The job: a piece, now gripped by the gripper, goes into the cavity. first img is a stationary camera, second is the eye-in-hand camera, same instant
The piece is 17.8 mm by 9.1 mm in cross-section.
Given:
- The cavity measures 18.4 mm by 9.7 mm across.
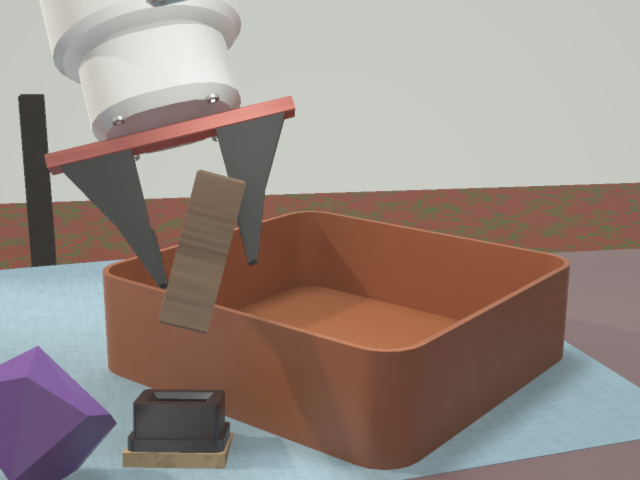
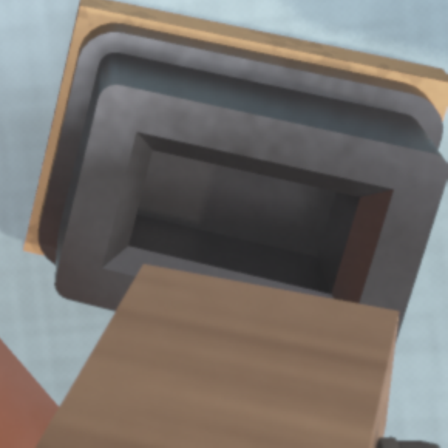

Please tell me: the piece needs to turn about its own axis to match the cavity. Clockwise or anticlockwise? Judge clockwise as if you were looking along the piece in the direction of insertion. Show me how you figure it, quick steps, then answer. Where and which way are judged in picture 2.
Across its tip, its midline runs from [154, 314] to [380, 360]
Matched to the cavity, that would run from [157, 299] to [376, 376]
So it's rolled about 10° anticlockwise
So: clockwise
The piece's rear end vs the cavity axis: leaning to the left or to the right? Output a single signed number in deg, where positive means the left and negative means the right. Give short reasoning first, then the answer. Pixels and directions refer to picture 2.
Tip at [263, 336]
10 mm back along its center line: [238, 401]
If it were straight, that would be at [279, 398]
The difference has a component of 40.1 px to the left
At about 15.27 px/mm, that's 40.1 / 15.27 = 2.6 mm
Its rear end leans asin(2.6 / 10) = 15° that way, so its tip points to the right
So: 15
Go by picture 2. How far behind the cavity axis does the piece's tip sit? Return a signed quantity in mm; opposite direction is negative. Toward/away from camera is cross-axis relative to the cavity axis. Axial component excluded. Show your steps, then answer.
Picture 2: tip at [263, 336], cavity at [243, 229]
Picture 1: tip at [182, 327], cavity at [180, 396]
Let g be the gap along the axis, d the offset away from picture 2's camera, and s the offset to the right in picture 2
s ≈ -0.6 mm
In picture 2 it looks 8.0 mm out along the axis: 0.36 g + 0.93 d + 0.01 s = 8.0
In picture 1 it looks 24.6 mm out along the axis: 0.97 g + 0.23 d - 0.07 s = 24.6
Solving: g = 25.6 mm, d = -1.3 mm
So: -1.3
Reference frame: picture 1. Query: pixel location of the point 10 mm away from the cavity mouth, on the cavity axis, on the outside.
[180, 369]
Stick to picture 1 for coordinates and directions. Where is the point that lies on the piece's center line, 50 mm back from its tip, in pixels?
[217, 192]
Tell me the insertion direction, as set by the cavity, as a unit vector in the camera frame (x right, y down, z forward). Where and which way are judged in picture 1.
[-0.01, 1.00, 0.08]
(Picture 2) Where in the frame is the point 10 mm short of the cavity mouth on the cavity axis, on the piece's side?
[254, 271]
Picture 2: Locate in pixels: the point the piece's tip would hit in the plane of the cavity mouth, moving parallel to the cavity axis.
[234, 218]
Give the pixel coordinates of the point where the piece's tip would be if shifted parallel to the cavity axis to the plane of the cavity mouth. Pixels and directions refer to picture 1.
[182, 397]
